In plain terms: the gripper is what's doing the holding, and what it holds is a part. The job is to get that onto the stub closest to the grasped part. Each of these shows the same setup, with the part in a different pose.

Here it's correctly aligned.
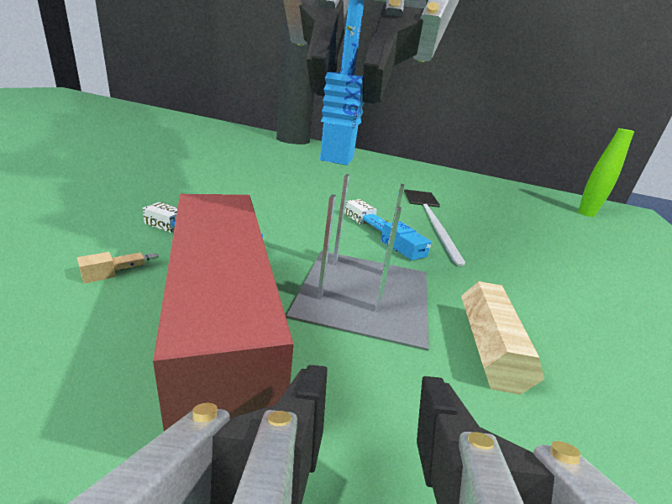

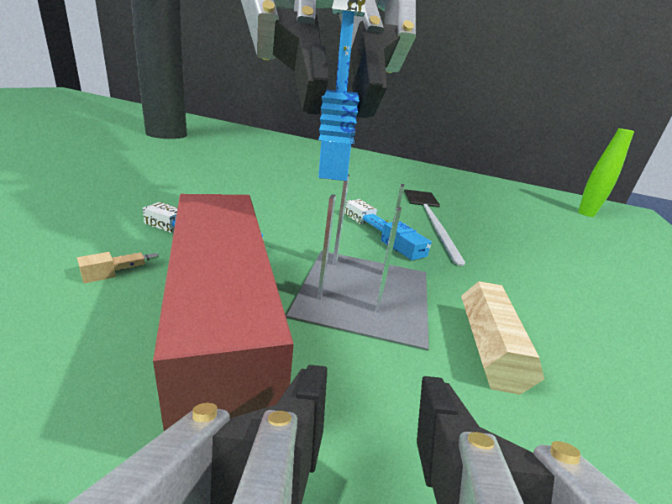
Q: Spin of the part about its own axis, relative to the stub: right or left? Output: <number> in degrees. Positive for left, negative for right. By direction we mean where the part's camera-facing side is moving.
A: -10
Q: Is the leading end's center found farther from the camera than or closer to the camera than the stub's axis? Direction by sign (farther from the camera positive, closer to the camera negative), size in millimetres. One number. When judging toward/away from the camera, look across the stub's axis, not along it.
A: -2
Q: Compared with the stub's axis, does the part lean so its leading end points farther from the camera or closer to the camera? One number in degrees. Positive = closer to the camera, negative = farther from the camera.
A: 0
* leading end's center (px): [333, 174]

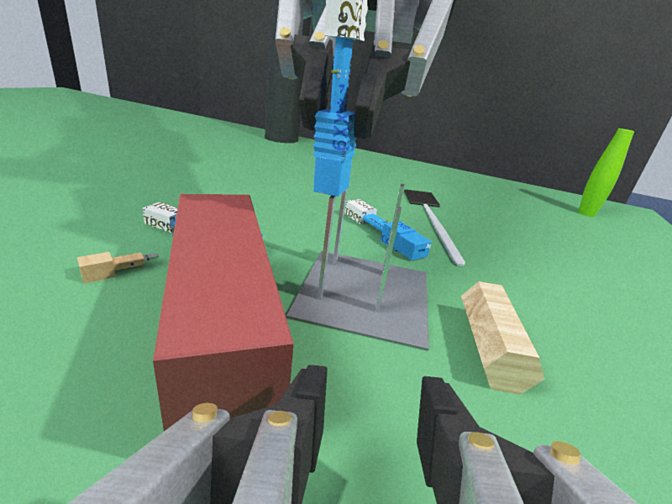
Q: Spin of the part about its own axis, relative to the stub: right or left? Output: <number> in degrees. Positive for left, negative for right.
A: 7
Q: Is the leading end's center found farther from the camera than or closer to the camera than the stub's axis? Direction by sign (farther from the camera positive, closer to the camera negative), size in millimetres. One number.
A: 1
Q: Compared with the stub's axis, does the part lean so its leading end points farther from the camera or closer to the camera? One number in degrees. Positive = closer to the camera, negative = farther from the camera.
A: 0
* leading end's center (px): [331, 189]

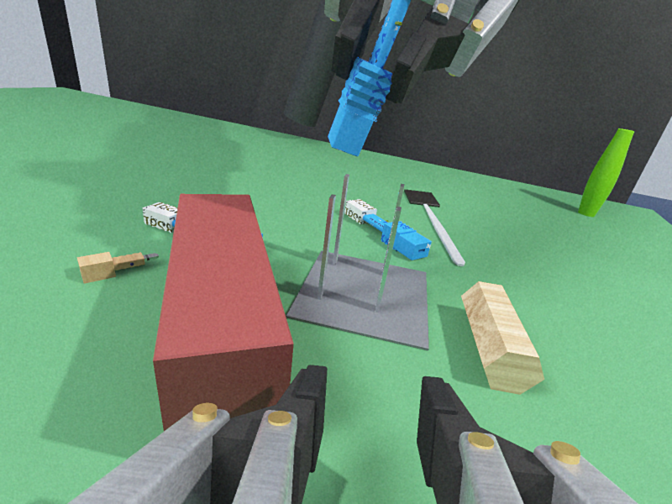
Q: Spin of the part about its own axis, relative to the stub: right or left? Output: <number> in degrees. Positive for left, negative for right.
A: -20
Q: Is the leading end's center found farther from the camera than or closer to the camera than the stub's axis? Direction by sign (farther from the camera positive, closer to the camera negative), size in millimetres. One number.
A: 0
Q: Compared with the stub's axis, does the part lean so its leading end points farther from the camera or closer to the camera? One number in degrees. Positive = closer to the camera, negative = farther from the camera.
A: -2
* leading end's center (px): [342, 146]
